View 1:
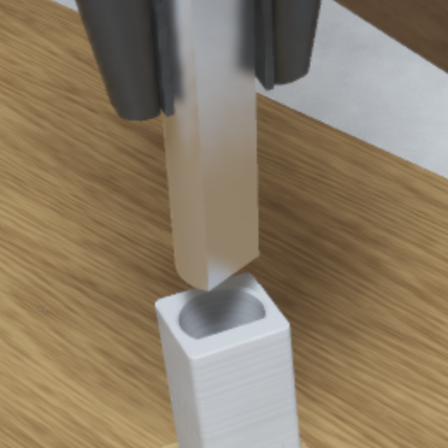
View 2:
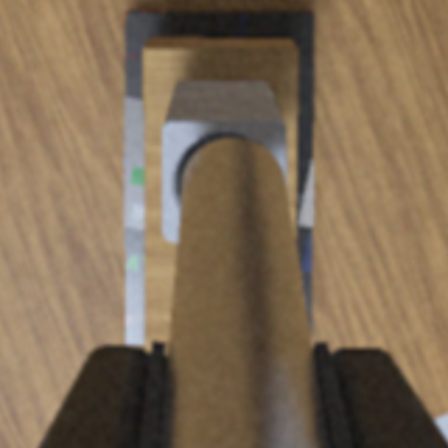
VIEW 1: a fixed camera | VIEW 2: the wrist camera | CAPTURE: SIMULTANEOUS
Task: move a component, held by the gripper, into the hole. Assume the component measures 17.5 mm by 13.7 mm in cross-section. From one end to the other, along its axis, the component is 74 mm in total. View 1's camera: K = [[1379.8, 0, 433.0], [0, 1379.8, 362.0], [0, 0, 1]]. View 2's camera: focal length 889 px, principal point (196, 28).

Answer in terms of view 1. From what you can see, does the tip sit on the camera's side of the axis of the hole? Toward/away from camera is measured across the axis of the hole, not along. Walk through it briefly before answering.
View 1: tip at (217, 260), hole at (221, 312)
View 2: tip at (233, 185), hole at (224, 182)
Let g be the gap along the axis, d the offset away from view 1's camera, and s the offset to the right in view 1
s ≈ 0.5 mm
In view 1 it looks 10.9 mm out along the axis: 0.79 g + 0.61 d = 10.9
In view 2 it looks 0.7 mm out along the axis: 0.26 g - 0.9 d + 0.36 s = 0.7
Solving: g = 11.6 mm, d = 2.8 mm
So: No
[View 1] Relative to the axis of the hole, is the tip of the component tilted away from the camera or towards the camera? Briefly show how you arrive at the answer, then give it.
If it were straight, the component would be seen about 55° from end-on
It's seen about 44° from end-on
Its tail end leans 55 - 44 = 11° towards the camera, so its tip points away from the camera
So: Away
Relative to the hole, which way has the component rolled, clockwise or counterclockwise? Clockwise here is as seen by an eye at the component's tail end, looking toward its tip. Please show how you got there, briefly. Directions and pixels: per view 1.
Across its tip, its midline runs from (186, 282) to (247, 239)
Matched to the hole, that would run from (178, 273) to (256, 248)
So it's rolled about 21° counterclockwise
So: Counterclockwise
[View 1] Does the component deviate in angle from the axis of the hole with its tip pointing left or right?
Left
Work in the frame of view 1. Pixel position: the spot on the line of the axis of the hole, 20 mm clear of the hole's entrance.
(211, 235)
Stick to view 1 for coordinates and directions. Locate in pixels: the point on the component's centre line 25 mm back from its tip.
(212, 171)
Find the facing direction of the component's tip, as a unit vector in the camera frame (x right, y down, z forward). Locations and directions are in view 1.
[-0.08, 0.64, 0.76]
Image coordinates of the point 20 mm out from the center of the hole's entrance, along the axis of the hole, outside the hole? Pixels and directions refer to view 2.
(226, 214)
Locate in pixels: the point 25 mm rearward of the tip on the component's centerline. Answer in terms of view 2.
(236, 264)
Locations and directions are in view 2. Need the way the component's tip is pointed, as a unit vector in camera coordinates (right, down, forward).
[0.02, -0.27, 0.96]
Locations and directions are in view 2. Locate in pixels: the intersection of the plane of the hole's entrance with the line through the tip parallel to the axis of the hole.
(232, 169)
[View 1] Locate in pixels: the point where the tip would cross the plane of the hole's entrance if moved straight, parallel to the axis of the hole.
(223, 305)
